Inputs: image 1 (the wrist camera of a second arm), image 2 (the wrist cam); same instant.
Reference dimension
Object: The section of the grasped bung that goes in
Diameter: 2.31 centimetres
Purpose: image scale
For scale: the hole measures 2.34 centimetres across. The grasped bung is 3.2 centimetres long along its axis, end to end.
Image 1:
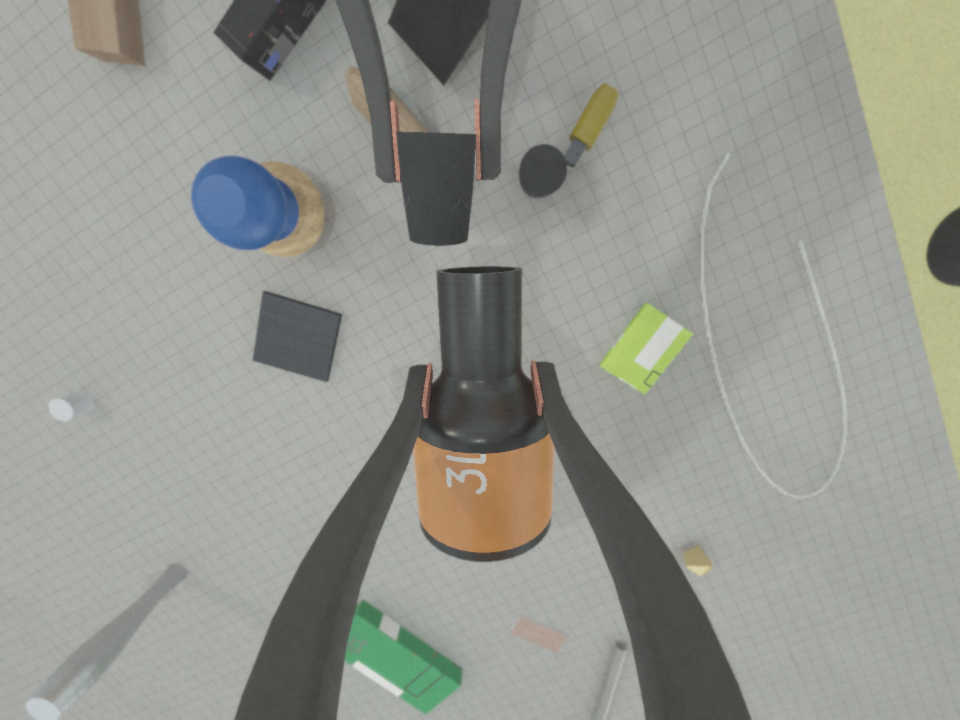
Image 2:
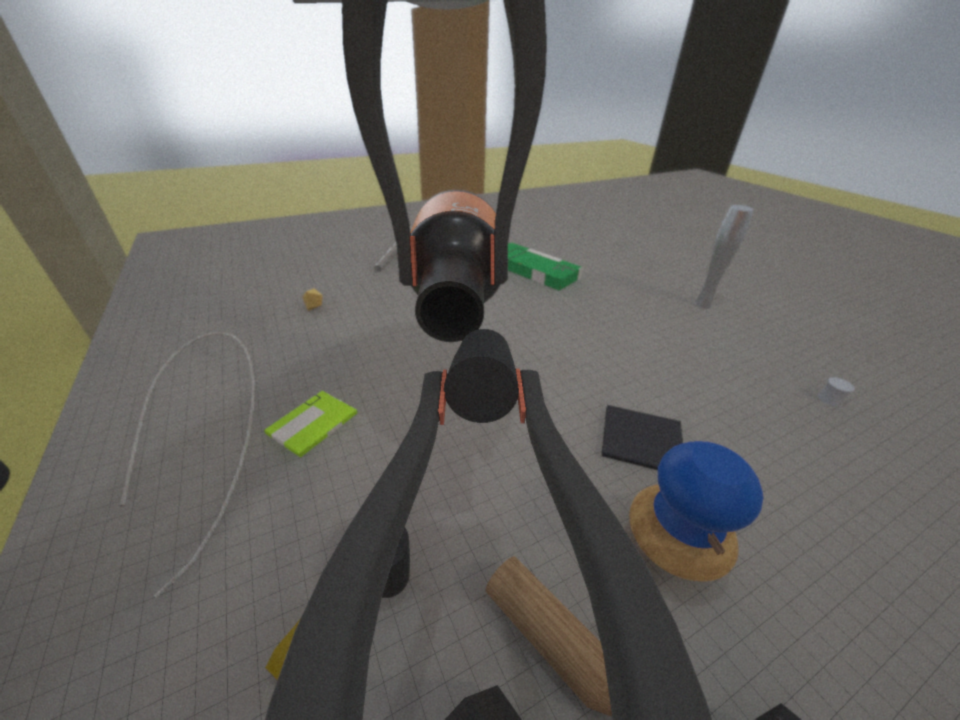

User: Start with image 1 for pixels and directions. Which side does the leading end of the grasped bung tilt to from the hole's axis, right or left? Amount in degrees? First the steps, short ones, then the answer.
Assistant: Leading end at (438, 239)
30 mm back along its center line: (436, 140)
If it were straight, that would be at (433, 142)
The difference has a component of 3.8 px right
At about 3.17 px/mm, that's 3.8 / 3.17 = 1.2 mm
Its rear end leans asin(1.2 / 30) = 2° that way, so its leading end points left
Answer: 2° left
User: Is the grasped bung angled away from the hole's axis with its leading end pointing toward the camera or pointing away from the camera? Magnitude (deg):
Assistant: 11° away
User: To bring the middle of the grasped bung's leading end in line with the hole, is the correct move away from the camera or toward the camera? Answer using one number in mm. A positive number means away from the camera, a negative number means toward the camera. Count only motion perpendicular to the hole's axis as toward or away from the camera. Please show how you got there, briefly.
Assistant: Image 1: leading end at (438, 239), hole at (479, 269)
Image 2: leading end at (484, 352), hole at (449, 313)
Let g be the gap along the axis, d the offset away from image 1's camera, and s the offset to the right in image 1
s ≈ -13.0 mm
In image 1 it looks 10.7 mm out along the axis: 1.0 g + 0.09 d = 10.7
In image 2 it looks 13.8 mm out along the axis: 0.49 g + 0.86 d + 0.18 s = 13.8
Solving: g = 9.5 mm, d = 13.4 mm
Answer: -13.4
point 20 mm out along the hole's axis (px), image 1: (477, 203)
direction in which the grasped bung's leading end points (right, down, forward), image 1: [-0.03, 0.88, 0.48]
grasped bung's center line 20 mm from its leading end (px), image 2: (482, 374)
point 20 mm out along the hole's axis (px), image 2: (446, 340)
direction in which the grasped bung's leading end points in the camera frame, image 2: [0.05, -0.41, 0.91]
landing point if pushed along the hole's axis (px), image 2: (484, 339)
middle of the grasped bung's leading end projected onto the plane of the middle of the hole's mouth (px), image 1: (440, 267)
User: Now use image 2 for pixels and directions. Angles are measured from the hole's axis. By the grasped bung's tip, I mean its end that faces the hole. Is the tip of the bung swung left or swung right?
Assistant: It's swung right.
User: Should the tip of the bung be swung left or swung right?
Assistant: It should be swung left.
